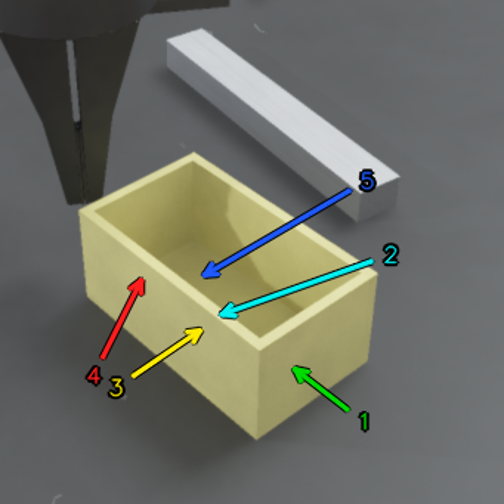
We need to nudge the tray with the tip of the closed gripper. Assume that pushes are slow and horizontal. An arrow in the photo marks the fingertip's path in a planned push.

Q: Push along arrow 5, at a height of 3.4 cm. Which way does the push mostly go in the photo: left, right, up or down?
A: left

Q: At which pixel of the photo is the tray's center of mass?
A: [222, 293]

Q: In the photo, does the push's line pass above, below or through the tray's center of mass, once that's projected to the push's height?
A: Through it

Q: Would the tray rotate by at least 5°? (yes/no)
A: no
